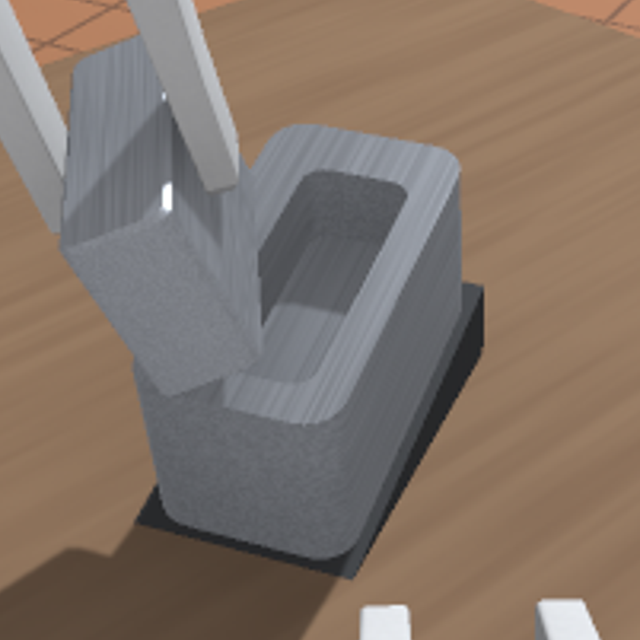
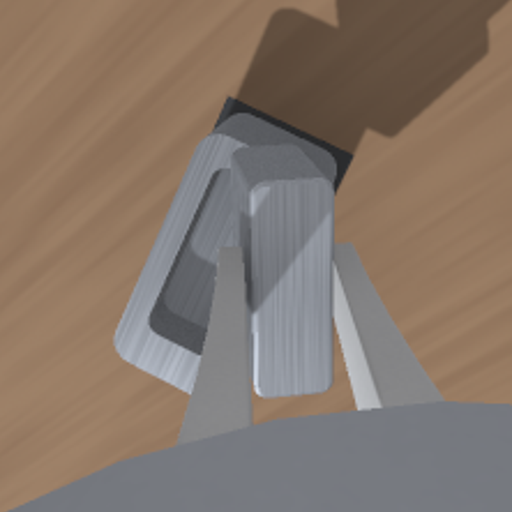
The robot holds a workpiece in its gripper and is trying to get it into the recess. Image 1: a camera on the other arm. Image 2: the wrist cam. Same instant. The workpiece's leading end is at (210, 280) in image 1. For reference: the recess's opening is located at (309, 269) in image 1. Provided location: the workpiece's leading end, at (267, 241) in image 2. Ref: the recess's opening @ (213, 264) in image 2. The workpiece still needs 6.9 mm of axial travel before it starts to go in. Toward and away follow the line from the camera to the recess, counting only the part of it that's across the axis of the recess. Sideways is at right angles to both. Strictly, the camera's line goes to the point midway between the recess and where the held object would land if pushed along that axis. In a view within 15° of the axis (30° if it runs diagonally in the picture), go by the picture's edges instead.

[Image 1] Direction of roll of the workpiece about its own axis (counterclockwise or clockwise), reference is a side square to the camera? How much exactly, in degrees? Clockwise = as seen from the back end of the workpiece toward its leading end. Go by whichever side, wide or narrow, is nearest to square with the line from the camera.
clockwise, 19.4°
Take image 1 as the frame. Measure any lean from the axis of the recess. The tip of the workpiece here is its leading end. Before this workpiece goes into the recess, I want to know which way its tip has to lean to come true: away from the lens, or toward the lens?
Away from the lens
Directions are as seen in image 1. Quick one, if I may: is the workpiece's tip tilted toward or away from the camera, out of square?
Toward
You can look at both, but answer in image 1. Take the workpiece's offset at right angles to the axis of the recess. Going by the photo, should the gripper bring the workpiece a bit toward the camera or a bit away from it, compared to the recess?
A bit away from the camera, 7.1 mm.
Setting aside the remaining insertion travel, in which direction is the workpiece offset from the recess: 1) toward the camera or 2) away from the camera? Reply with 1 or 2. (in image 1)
1
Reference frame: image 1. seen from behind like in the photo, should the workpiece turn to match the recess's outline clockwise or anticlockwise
clockwise
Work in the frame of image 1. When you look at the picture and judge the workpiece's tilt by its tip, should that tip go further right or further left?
The tip should go further left.
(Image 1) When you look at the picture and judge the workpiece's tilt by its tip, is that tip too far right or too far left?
The tip is too far right.
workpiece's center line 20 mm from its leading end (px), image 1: (133, 159)
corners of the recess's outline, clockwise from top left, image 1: (309, 165), (413, 185), (309, 389), (193, 362)
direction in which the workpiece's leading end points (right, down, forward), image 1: [0.38, 0.64, 0.67]
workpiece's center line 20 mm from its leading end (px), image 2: (288, 282)
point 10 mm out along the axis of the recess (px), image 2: (202, 281)
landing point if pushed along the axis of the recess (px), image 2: (272, 230)
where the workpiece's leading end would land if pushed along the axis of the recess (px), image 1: (216, 320)
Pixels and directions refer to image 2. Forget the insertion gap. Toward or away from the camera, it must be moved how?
Away from the camera
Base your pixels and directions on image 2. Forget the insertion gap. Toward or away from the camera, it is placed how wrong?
Too much toward the camera
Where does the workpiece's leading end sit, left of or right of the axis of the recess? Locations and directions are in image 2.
right
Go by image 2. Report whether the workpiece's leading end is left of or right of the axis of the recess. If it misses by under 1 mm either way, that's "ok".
right
